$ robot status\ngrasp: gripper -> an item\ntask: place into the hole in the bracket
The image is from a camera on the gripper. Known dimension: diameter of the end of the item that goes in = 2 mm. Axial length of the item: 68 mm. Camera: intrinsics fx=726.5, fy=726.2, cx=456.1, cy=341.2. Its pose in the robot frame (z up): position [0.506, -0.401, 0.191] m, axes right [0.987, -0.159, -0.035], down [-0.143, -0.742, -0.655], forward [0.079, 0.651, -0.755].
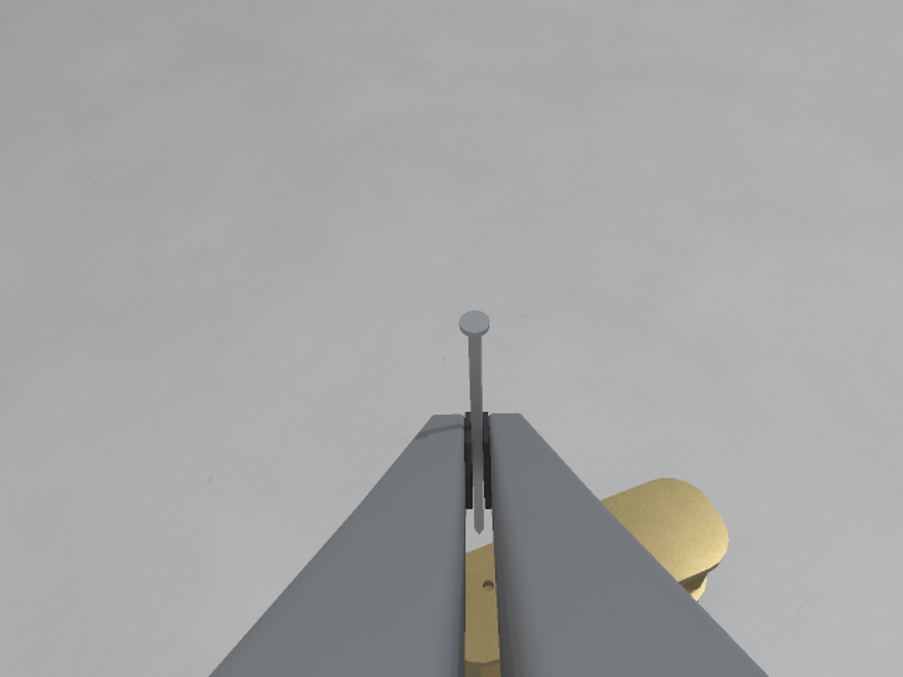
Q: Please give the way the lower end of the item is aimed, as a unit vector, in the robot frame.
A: [0.00, 0.00, -1.00]

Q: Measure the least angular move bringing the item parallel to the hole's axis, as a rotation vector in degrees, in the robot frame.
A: [0, 0, 0]

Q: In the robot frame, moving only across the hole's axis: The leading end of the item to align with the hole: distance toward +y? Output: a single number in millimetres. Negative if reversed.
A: -3.8

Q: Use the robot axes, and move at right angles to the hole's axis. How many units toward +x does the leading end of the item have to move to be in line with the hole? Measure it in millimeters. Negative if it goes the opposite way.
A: 1.2

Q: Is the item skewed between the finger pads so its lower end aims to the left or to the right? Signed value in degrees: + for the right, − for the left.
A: 0

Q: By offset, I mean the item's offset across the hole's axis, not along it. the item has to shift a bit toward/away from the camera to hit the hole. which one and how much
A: toward, 3.5 mm

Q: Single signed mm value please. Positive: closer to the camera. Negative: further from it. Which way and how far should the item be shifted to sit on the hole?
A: 3.5

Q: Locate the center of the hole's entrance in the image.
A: [488, 585]

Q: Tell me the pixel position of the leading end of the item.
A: [479, 533]

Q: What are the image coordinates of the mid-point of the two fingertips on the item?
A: [477, 442]

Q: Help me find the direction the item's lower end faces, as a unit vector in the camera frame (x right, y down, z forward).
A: [0.03, 0.65, 0.76]

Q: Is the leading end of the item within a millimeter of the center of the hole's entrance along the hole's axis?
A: no

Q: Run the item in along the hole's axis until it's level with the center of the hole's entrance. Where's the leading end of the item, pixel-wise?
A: [480, 571]

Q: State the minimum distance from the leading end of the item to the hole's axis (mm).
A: 4.0 mm
